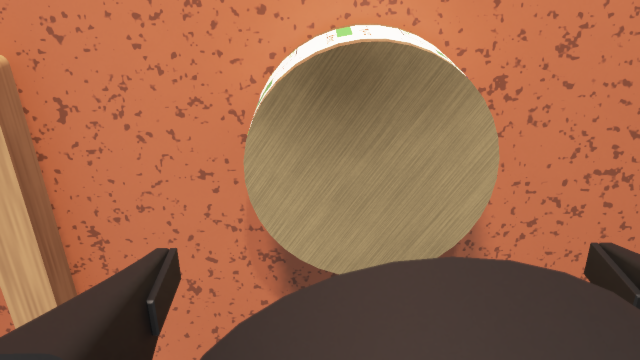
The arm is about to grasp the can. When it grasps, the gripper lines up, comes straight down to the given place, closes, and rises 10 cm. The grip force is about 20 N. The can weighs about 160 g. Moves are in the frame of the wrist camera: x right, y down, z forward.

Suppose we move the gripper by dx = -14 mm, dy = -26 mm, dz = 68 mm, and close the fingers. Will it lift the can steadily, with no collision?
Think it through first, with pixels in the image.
Open fingertips: (188, 162) and (454, 159)
Their height above the table: 21 mm
Way in: a finger hits the can at (465, 185).
Answer: No

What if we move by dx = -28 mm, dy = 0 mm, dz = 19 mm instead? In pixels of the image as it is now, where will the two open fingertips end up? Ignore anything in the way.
(91, 252) and (446, 248)

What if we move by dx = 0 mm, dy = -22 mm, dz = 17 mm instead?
(195, 170) and (555, 166)
